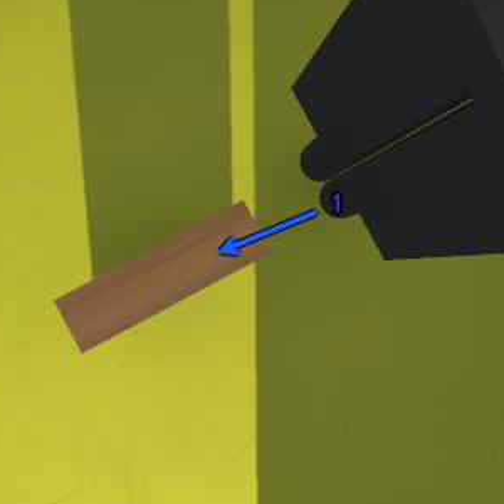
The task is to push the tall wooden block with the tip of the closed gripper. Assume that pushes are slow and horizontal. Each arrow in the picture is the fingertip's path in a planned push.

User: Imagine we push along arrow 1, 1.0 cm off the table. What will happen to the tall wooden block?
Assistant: It slides along with almost no turn.
